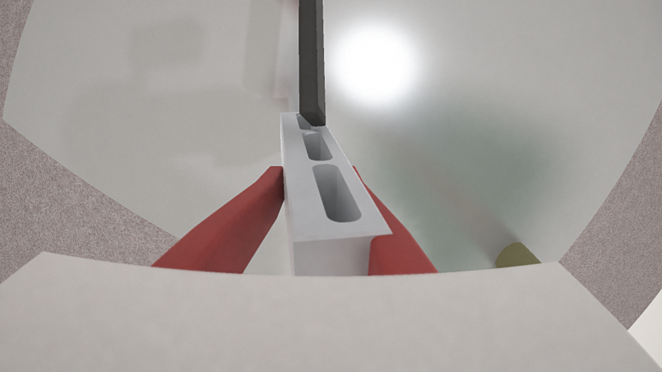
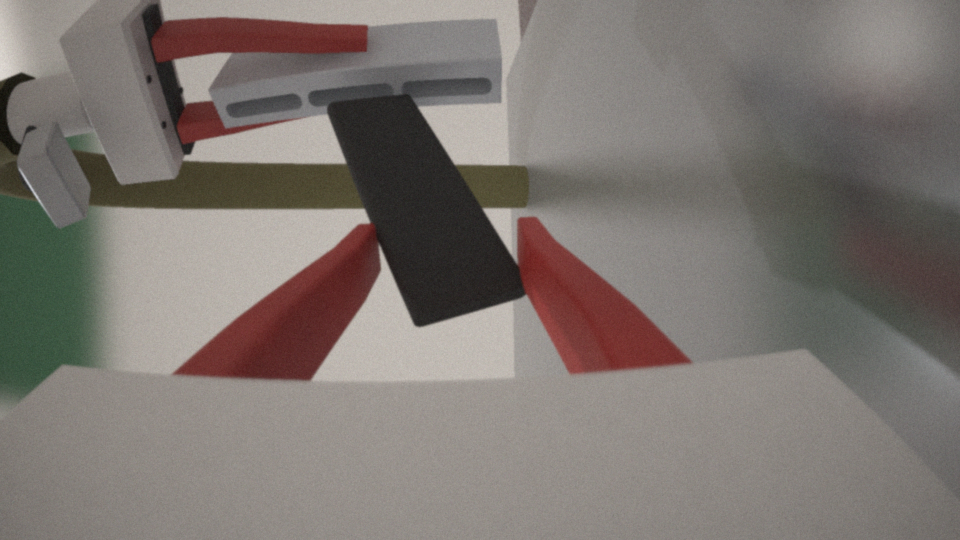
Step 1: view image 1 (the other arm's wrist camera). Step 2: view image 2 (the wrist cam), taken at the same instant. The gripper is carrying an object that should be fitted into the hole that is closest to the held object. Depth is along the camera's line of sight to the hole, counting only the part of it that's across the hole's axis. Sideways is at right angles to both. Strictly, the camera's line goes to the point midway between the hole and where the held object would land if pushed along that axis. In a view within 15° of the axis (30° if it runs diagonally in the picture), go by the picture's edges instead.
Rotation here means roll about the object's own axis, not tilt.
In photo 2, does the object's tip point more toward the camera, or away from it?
Away
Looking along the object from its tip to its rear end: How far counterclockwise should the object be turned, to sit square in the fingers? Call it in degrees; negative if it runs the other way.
-15
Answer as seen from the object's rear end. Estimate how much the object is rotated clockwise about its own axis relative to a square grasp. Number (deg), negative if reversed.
15
